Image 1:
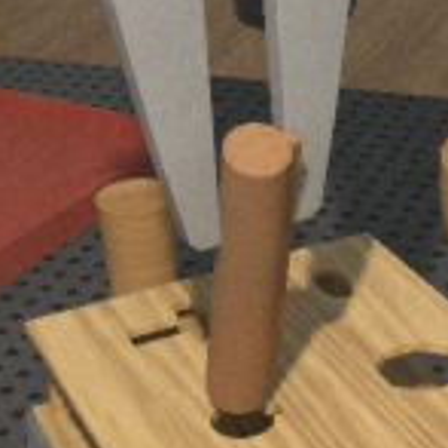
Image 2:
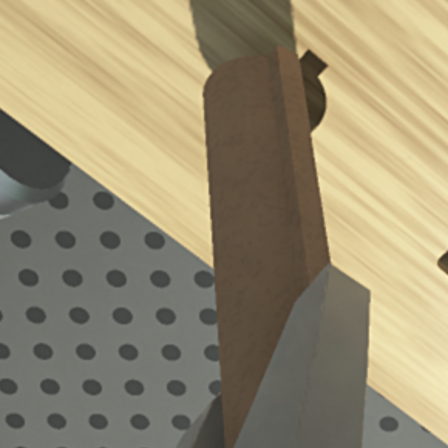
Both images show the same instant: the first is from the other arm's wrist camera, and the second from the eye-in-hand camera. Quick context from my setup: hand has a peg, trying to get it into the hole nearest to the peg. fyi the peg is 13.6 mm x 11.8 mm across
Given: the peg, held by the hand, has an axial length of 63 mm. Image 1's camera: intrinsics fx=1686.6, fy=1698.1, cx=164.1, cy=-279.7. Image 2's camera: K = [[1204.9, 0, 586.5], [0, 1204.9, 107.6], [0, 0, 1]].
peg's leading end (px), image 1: (236, 387)
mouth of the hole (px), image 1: (242, 419)
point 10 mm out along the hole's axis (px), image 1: (238, 368)
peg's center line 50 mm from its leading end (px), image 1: (252, 202)
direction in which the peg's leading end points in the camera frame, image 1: [-0.03, 0.84, 0.54]
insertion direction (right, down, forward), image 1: [0.08, 0.99, 0.15]
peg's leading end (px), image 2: (252, 88)
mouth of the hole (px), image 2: (279, 98)
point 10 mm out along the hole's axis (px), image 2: (260, 130)
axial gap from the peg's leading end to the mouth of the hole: 4.2 mm
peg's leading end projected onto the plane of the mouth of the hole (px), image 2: (260, 76)
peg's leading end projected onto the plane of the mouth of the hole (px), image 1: (238, 408)

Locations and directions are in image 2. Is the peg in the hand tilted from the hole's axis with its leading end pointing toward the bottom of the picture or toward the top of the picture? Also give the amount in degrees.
up, 19°

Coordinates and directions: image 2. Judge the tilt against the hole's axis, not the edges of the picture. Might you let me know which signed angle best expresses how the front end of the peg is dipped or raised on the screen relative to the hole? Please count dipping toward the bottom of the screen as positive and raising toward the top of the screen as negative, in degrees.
-19°

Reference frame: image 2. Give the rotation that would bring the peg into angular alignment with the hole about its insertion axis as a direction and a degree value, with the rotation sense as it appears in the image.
clockwise 5 deg

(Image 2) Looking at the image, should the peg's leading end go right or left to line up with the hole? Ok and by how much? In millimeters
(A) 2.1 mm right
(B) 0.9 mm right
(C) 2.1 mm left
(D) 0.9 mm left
A

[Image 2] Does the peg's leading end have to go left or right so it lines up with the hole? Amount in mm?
right, 2.1 mm

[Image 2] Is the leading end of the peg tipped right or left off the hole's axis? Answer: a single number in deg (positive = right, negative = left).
-15

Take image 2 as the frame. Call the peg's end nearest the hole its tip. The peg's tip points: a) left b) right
a

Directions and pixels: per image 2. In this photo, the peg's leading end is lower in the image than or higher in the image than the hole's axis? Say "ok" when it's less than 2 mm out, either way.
higher
